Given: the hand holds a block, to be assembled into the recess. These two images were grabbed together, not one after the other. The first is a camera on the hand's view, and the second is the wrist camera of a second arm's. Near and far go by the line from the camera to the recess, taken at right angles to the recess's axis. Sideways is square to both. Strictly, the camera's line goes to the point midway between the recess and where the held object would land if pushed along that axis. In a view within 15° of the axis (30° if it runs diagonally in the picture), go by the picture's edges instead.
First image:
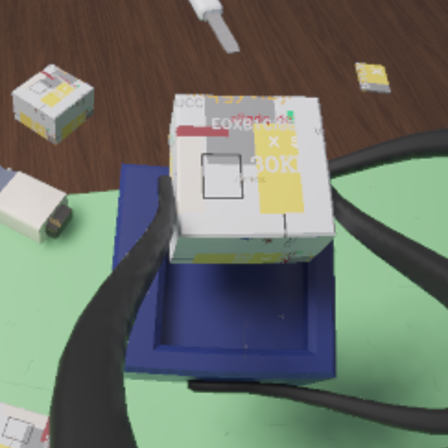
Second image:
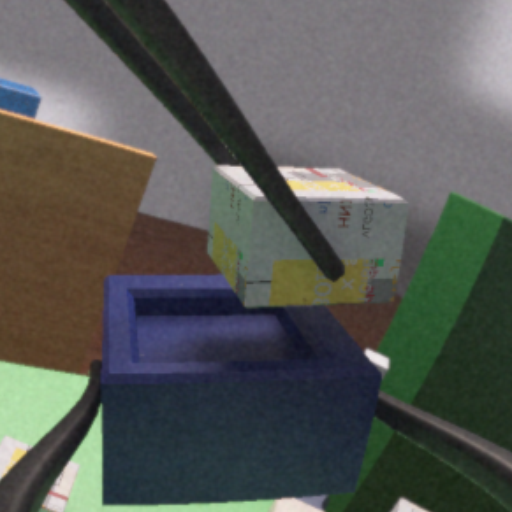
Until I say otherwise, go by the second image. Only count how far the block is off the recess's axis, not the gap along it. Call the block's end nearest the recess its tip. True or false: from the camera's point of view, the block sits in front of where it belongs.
False

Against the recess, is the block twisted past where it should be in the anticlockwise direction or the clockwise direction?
anticlockwise

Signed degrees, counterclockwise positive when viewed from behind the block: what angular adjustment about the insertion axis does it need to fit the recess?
-4

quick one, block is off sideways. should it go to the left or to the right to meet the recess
to the left
